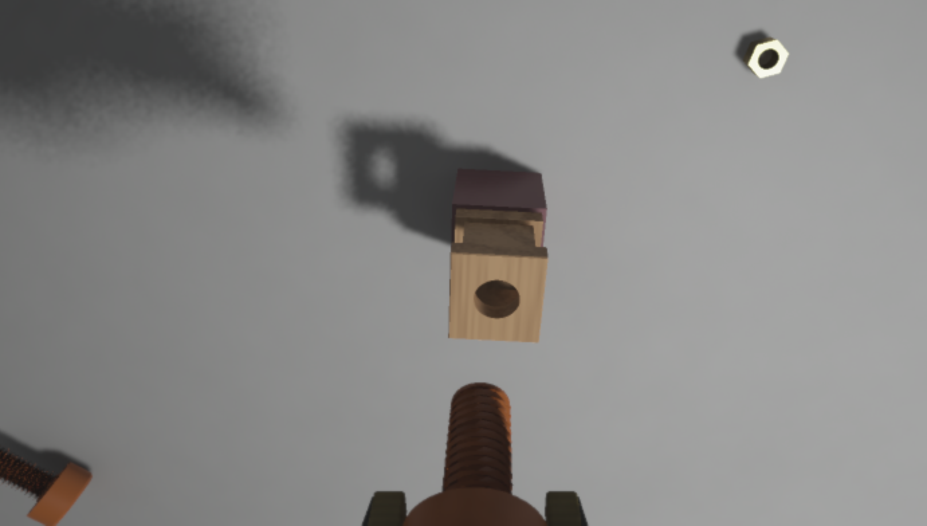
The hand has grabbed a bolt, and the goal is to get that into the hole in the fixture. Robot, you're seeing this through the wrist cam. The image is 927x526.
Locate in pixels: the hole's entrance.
x=496, y=299
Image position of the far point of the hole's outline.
x=496, y=318
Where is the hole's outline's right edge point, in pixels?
x=520, y=300
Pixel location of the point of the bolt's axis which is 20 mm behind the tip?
x=478, y=468
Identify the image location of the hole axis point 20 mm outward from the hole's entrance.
x=496, y=337
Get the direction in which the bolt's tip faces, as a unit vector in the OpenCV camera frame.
[0.02, -0.45, 0.89]
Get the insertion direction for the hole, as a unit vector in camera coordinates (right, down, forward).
[0.02, -0.45, 0.90]
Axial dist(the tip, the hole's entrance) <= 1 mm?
No
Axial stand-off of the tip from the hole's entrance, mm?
53 mm
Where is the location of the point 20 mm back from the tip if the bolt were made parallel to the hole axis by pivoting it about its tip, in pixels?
x=478, y=467
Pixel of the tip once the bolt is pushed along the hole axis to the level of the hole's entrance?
x=485, y=287
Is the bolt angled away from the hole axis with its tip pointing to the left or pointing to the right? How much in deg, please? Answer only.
0°
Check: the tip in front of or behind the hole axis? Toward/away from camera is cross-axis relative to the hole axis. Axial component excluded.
In front
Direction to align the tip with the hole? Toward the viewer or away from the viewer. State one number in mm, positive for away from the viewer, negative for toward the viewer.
5
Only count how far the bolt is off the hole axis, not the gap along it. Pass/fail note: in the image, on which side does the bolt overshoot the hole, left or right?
Left
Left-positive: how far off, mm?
4 mm
